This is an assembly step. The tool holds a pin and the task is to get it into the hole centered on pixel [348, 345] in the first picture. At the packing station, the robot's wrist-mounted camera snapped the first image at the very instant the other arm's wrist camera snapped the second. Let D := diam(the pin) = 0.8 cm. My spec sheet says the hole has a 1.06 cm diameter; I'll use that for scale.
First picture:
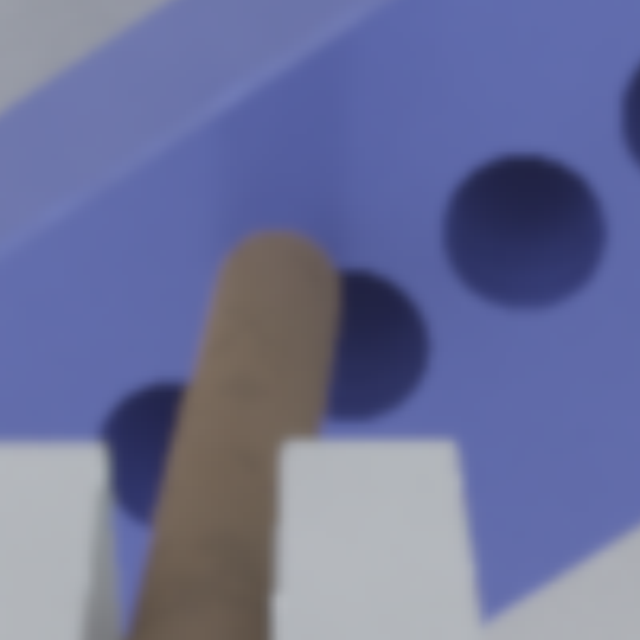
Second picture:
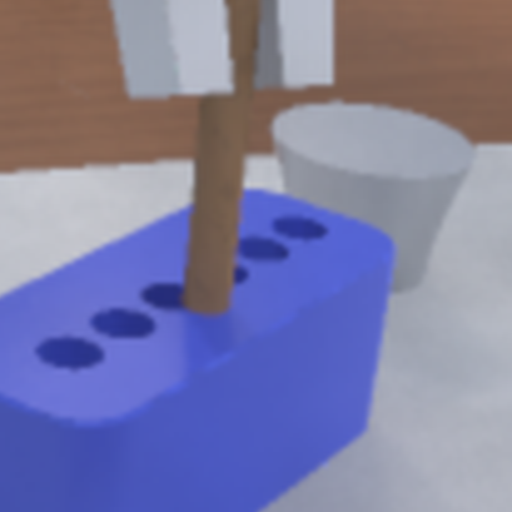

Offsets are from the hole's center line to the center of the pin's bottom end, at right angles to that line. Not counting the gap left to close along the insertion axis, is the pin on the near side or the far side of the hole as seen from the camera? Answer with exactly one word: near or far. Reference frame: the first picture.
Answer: near
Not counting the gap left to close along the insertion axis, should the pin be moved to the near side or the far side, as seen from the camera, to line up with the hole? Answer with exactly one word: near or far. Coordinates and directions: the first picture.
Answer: far
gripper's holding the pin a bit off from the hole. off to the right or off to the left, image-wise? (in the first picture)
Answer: to the left
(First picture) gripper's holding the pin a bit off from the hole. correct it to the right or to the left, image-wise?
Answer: to the right
